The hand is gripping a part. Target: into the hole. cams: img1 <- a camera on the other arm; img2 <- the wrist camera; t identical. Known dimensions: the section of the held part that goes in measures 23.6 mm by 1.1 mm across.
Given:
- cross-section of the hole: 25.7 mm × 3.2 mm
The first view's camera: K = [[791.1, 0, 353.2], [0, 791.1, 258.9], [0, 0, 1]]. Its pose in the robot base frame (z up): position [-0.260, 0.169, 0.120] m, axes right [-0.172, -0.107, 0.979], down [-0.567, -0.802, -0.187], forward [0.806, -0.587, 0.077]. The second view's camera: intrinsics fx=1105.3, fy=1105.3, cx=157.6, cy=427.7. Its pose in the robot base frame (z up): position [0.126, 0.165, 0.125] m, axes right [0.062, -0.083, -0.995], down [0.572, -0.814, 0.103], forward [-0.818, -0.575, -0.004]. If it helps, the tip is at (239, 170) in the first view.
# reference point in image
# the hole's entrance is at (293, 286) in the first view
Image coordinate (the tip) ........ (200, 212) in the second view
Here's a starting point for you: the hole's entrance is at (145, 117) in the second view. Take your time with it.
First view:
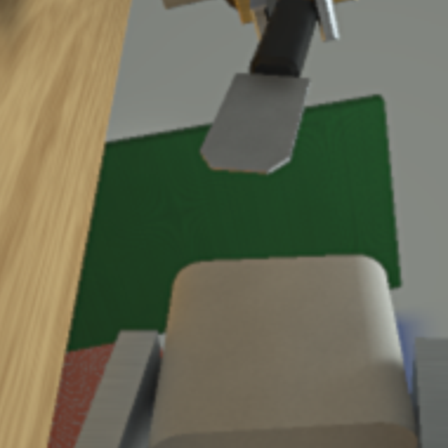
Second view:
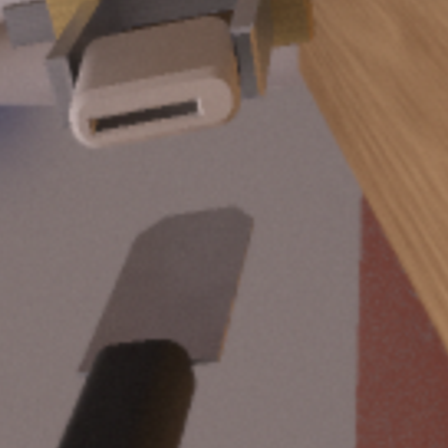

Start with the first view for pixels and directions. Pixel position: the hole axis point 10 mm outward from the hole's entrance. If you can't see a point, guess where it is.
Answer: (292, 257)

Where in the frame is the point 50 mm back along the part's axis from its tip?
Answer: (269, 87)

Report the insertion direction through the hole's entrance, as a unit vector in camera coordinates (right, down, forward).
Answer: [0.09, 0.58, -0.81]

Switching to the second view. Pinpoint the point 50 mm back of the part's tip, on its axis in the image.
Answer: (156, 341)

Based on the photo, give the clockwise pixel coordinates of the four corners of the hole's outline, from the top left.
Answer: (91, 120), (196, 100), (198, 113), (94, 133)

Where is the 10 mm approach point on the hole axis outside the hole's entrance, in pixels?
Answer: (143, 132)

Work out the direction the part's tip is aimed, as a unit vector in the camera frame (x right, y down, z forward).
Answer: [0.18, -0.58, 0.79]

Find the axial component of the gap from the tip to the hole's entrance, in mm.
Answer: 53 mm

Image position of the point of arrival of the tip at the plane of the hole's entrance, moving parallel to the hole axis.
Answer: (198, 119)

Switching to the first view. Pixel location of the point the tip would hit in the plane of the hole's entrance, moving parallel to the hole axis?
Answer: (231, 300)

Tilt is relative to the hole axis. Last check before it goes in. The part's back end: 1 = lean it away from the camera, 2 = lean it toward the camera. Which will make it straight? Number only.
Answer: 1

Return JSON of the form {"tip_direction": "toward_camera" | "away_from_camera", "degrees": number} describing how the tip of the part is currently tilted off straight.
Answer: {"tip_direction": "away_from_camera", "degrees": 2}

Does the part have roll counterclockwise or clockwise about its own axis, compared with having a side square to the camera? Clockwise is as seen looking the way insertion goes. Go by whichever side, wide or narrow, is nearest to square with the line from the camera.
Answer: clockwise

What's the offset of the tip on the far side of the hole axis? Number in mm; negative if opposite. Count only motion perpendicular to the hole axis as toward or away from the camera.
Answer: 4

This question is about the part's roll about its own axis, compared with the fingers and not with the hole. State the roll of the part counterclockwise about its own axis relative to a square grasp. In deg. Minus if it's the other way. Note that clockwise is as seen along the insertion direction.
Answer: 14

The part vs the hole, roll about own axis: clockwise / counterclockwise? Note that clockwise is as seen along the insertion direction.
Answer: counterclockwise

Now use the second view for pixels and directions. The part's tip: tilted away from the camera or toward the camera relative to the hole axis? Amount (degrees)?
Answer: toward, 1°

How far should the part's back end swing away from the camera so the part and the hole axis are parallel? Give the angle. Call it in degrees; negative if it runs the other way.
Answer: -1
